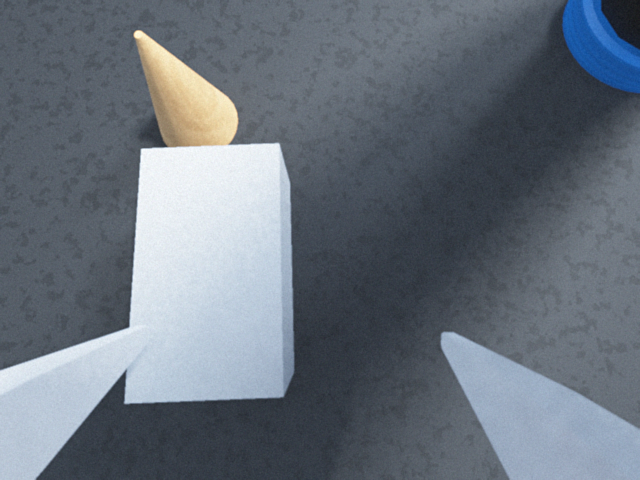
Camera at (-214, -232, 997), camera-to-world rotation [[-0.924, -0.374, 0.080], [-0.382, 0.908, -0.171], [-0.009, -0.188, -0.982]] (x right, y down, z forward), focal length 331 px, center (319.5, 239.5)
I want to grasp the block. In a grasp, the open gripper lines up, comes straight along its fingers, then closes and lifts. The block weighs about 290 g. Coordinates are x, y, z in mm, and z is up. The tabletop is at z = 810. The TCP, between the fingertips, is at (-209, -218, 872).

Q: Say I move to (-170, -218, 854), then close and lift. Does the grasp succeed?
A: Yes

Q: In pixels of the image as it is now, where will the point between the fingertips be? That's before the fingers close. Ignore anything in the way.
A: (215, 294)

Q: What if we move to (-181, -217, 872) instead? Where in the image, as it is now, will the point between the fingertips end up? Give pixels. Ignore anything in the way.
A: (224, 307)

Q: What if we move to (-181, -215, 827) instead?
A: (249, 309)
